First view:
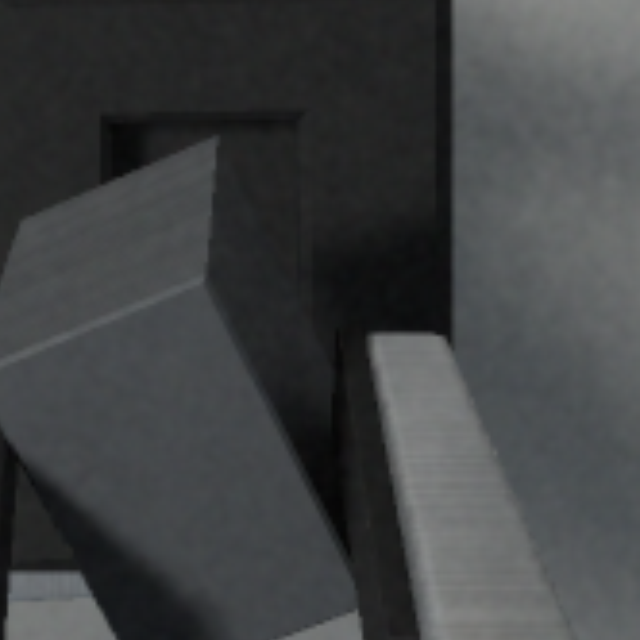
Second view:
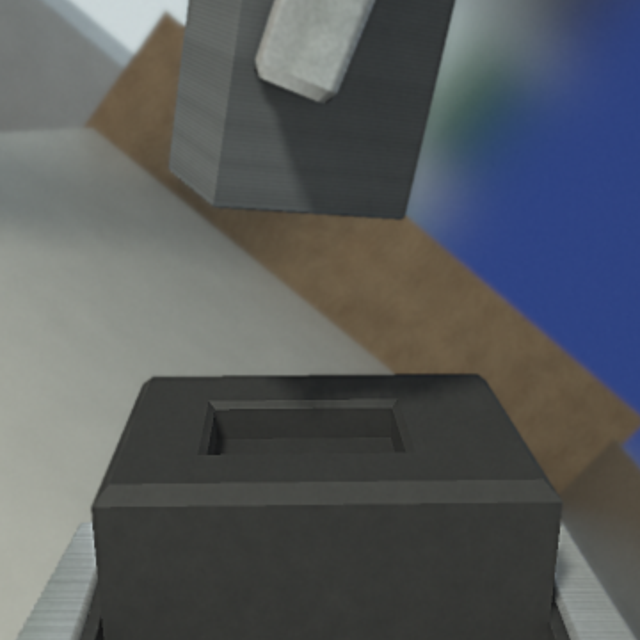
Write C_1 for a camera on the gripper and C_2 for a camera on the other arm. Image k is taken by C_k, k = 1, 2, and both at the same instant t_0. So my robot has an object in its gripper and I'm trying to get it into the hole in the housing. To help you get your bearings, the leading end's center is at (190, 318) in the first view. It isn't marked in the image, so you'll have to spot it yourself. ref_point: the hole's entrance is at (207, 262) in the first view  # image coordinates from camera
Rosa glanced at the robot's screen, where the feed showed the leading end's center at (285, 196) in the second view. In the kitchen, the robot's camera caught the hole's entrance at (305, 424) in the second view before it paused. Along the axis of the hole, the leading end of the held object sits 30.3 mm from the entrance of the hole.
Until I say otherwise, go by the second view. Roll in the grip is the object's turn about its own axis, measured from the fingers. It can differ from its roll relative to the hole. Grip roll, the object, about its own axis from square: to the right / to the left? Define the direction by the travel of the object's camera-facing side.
Right
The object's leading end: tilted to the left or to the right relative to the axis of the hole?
Left
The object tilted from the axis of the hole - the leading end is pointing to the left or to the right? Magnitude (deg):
Left, 10°
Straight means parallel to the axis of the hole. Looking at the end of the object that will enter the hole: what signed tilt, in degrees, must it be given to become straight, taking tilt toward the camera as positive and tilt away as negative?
4°
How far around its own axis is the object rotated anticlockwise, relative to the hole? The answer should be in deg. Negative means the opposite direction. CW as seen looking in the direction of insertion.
+24
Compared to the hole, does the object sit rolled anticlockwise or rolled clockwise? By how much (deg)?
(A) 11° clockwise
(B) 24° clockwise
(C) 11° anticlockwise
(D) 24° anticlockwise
D
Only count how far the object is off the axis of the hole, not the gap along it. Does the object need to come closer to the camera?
No.
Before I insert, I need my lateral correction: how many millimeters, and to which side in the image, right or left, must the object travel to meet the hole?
2.3 mm, right
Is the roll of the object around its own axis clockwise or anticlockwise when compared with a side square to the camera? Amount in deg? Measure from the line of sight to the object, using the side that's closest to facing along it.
Anticlockwise, 26°
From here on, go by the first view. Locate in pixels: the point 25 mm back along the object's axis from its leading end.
(174, 486)
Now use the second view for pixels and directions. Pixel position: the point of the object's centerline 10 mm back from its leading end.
(300, 109)
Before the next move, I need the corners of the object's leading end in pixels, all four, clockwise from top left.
(167, 171), (343, 186), (404, 221), (212, 208)
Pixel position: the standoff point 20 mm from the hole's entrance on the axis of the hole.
(304, 277)
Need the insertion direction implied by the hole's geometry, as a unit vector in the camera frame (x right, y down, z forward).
[0.01, 0.93, 0.37]
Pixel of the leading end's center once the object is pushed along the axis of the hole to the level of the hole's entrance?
(287, 432)
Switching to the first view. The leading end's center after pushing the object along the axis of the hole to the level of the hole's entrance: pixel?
(179, 237)
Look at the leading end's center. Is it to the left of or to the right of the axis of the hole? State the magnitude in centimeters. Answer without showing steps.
Left, 0.25 cm
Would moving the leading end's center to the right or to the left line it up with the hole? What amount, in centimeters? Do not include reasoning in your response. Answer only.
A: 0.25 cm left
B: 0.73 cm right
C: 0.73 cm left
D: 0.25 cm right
D
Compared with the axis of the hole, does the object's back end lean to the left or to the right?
Left
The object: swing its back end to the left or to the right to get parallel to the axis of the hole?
Right
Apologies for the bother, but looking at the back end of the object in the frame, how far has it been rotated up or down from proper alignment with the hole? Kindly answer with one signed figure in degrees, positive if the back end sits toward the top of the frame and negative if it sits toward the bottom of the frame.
-10°
